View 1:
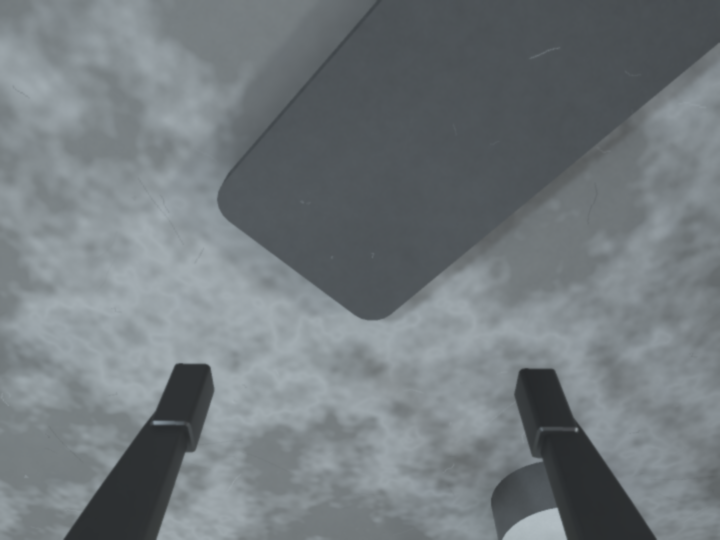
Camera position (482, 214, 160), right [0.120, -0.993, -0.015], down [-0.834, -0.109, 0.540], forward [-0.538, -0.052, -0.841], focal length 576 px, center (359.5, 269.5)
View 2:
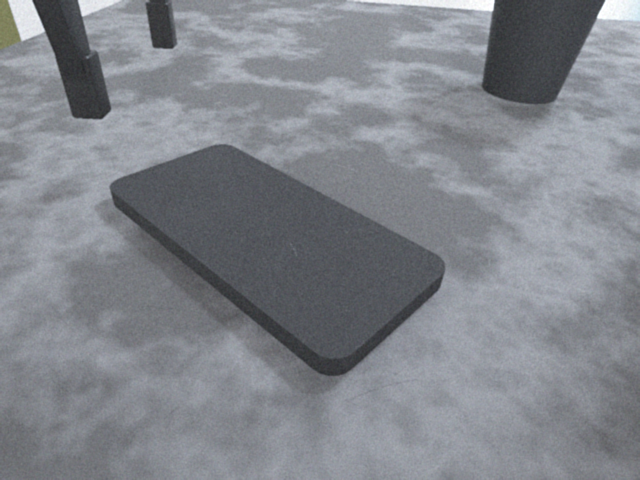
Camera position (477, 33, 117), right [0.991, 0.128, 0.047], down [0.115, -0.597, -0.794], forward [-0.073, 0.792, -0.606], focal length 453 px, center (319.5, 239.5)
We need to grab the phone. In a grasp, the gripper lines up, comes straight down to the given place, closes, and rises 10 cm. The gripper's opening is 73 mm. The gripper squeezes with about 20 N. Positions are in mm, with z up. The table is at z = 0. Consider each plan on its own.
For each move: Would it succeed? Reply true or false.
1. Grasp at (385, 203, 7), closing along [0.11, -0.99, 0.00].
false
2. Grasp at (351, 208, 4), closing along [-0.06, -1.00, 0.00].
false
